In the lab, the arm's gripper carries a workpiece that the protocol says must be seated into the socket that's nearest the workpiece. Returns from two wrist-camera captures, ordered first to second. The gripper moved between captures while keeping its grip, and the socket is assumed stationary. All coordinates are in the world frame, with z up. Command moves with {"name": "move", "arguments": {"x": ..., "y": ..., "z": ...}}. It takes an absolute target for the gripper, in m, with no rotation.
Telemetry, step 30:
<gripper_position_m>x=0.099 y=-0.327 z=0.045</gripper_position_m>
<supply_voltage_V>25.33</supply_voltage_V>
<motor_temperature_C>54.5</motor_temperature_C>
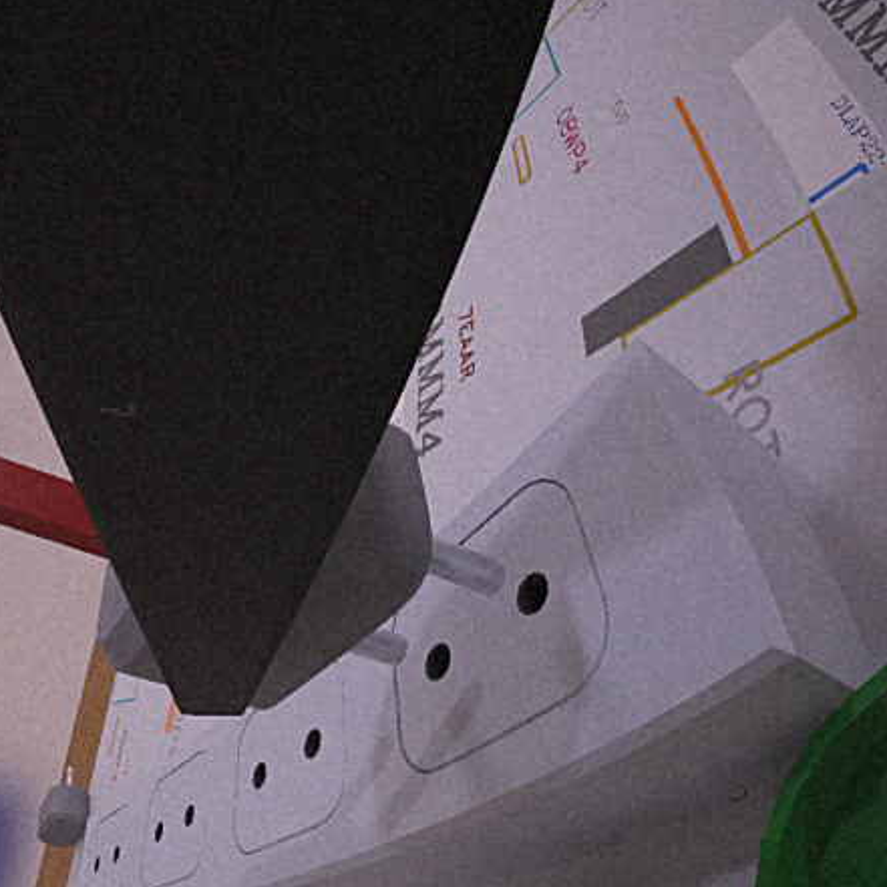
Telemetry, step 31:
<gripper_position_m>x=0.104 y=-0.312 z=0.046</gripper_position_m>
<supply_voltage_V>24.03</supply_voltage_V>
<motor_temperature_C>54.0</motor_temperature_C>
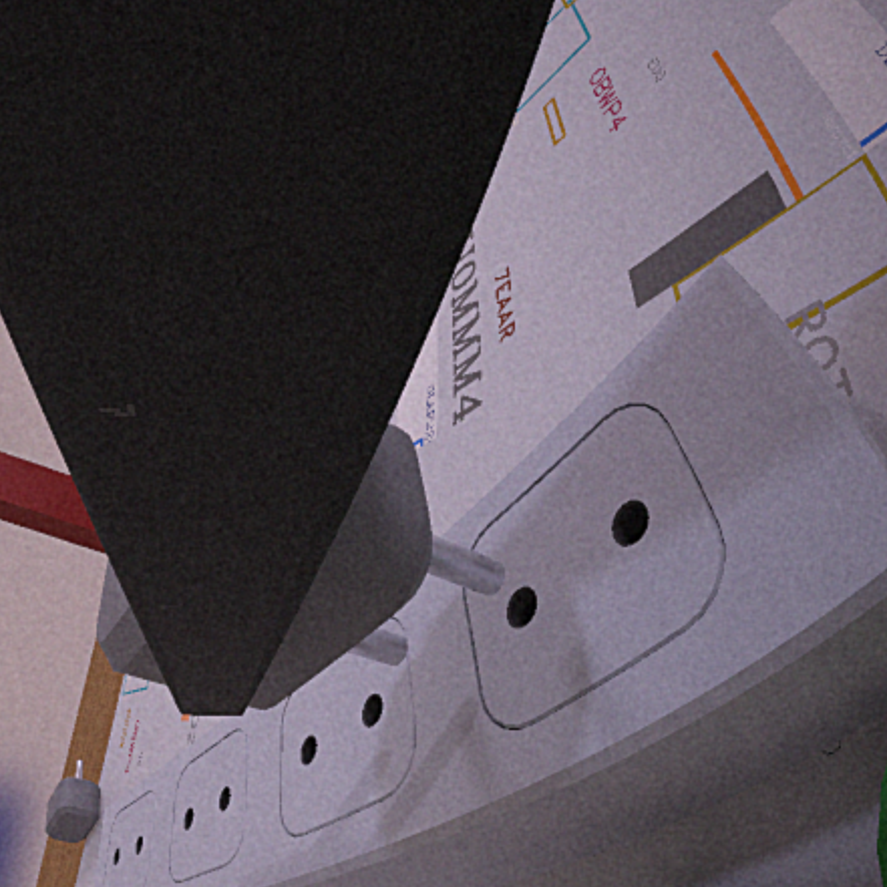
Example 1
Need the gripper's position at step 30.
x=0.099 y=-0.327 z=0.045
